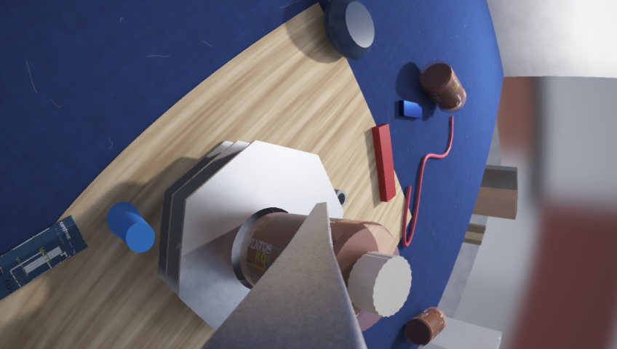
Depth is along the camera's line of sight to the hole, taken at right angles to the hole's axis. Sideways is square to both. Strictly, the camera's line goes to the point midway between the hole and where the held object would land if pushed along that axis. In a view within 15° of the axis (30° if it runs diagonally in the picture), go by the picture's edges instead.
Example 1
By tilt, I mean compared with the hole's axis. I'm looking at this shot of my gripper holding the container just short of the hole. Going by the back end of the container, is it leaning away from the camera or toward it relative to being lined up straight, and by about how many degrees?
Toward the camera, 10°
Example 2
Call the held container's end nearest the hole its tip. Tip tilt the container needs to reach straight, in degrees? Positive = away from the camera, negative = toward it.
-10°
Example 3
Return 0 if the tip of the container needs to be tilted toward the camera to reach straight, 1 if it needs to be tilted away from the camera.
0
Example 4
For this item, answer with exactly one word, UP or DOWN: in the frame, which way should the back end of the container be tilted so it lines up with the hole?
DOWN
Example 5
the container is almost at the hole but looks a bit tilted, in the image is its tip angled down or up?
its tip is angled down.
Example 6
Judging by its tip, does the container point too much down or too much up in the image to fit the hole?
down
